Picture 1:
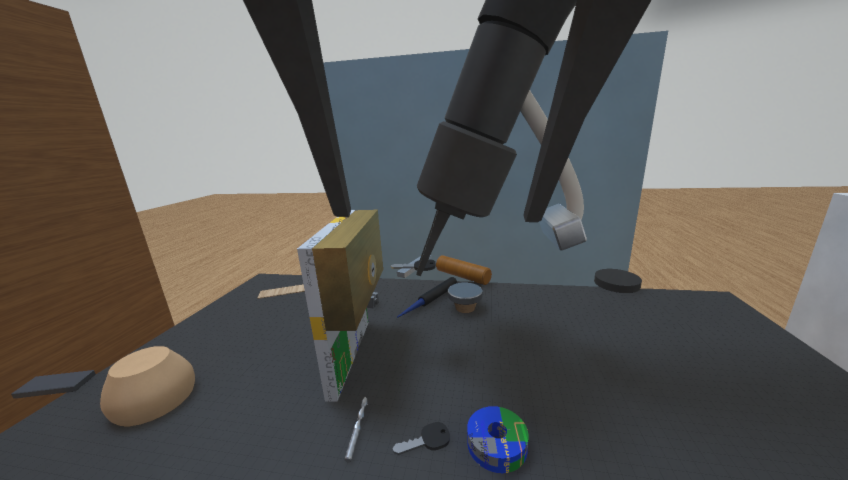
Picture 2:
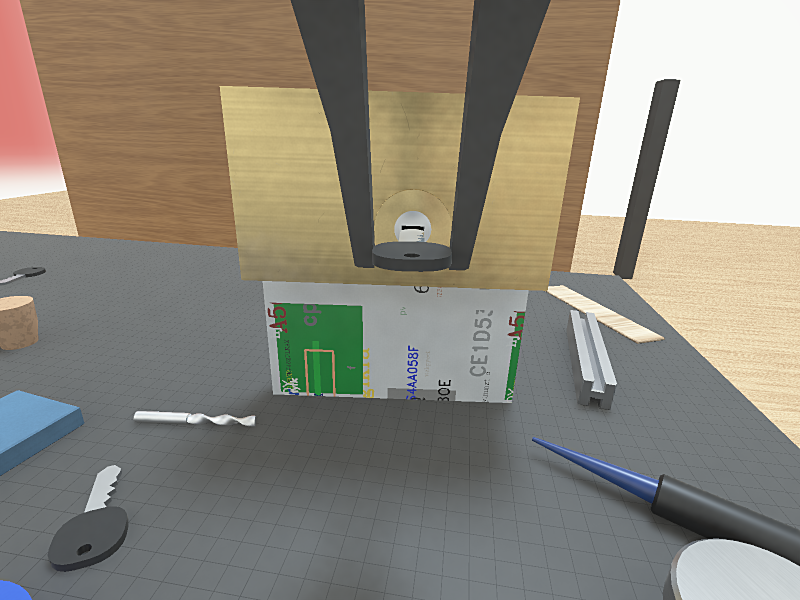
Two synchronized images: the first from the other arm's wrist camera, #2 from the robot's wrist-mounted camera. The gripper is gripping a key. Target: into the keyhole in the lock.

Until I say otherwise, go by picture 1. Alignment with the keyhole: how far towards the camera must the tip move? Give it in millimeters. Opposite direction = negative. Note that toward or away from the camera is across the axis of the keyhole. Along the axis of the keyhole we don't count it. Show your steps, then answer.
Picture 1: tip at (391, 266), keyhole at (373, 269)
Picture 2: tip at (412, 232), keyhole at (412, 229)
Let g be the gap along the axis, d the offset away from picture 1's camera, and s the offset downward in picture 1
s ≈ -2.6 mm
In picture 1 it looks 17.1 mm out along the axis: 0.97 g + 0.22 d = 17.1
In picture 2 it looks -0.1 mm across the axis (right is positive): 0.88 d - 0.47 s = -0.1
Solving: g = 18.0 mm, d = -1.5 mm
Answer: -1.5
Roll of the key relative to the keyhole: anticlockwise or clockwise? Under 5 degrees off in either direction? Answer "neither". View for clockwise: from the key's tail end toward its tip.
neither
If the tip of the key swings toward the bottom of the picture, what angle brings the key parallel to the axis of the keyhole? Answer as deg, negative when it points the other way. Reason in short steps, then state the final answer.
Tip at (391, 266)
30 mm back along its center line: (422, 265)
If it were straight, that would be at (422, 265)
The difference has a component of 0.7 px toward the top of the picture
At about 1.05 px/mm, that's 0.7 / 1.05 = 0.7 mm
Its tail end leans asin(0.7 / 30) = 1° that way, so its tip points toward the bottom of the picture
Answer: -1
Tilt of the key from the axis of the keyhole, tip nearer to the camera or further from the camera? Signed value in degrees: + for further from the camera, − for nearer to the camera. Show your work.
If it were straight, the key would be seen about 80° from end-on
It's seen about 79° from end-on
Its tail end leans 80 - 79 = 1° nearer to the camera, so its tip points further from the camera
Answer: 1
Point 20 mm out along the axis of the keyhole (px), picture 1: (393, 269)
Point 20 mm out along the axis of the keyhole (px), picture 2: (413, 242)
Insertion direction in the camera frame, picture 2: [0.02, -0.37, 0.93]
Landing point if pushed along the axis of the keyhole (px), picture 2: (412, 221)
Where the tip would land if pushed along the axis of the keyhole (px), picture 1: (372, 267)
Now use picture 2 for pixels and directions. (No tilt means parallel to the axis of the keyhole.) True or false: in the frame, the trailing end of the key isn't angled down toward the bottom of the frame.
True
